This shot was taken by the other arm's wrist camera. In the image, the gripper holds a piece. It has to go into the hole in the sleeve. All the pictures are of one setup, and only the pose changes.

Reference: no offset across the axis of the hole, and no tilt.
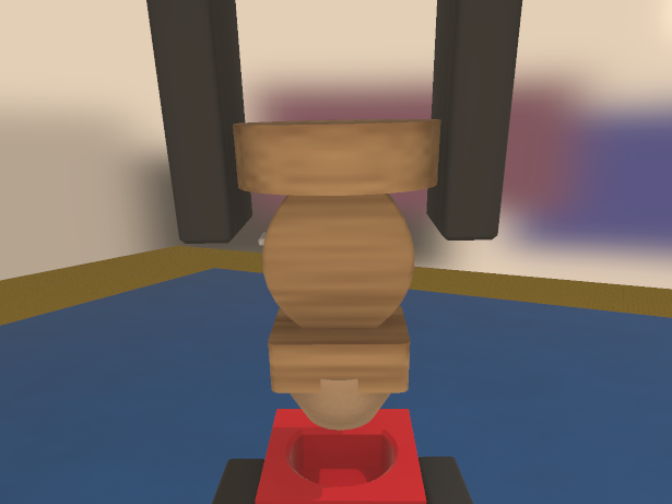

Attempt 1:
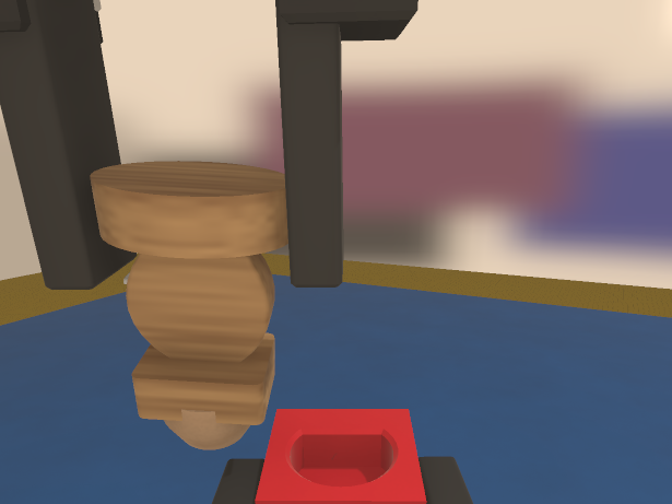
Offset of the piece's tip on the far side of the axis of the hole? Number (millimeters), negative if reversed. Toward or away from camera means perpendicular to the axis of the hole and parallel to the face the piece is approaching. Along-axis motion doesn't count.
+10
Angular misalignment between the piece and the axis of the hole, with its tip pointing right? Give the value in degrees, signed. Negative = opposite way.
-3
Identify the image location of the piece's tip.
(214, 428)
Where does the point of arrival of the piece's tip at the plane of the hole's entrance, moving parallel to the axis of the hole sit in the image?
(214, 434)

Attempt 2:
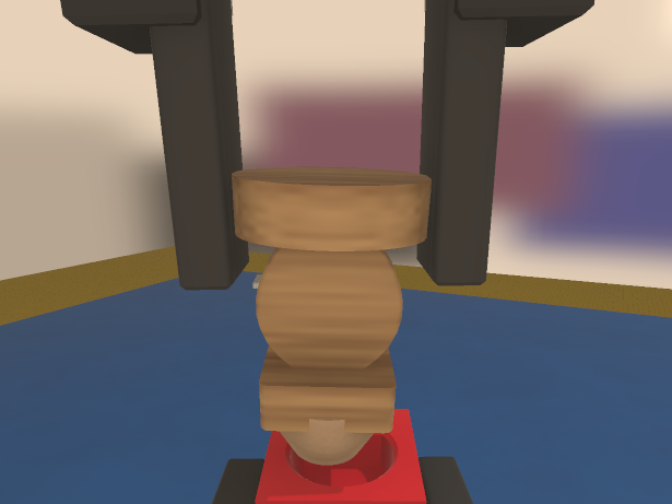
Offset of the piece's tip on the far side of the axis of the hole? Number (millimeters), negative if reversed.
0
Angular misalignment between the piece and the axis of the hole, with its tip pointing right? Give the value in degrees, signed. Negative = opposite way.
-2
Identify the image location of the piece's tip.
(326, 444)
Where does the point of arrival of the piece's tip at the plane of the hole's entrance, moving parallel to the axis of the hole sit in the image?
(326, 448)

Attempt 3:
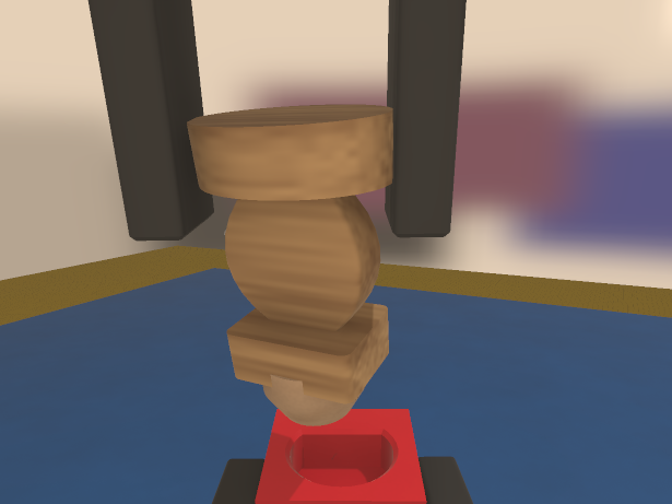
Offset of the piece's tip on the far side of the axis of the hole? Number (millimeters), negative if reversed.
0
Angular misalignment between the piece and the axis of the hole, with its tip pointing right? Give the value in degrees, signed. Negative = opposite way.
+3
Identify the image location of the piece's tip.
(317, 403)
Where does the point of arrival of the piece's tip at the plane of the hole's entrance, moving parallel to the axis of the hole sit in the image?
(319, 449)
